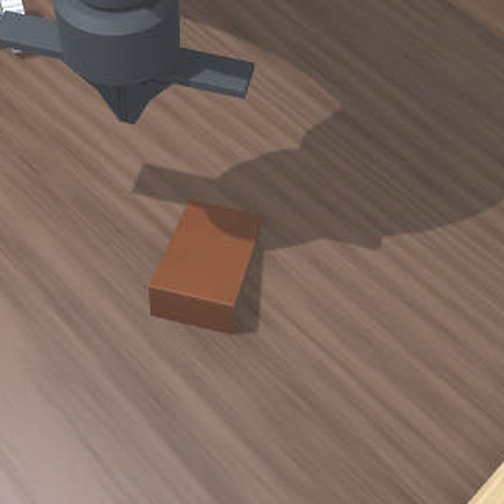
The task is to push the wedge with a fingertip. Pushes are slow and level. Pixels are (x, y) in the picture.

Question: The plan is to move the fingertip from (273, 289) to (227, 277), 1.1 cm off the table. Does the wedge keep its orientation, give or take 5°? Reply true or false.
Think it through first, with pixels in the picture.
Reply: In the picture, it goes mostly left.
The center of mass is at (204, 271).
The push's line passes through the center of mass.
Pushing left, through the center of mass, slides it with almost no turn.
Answer: true
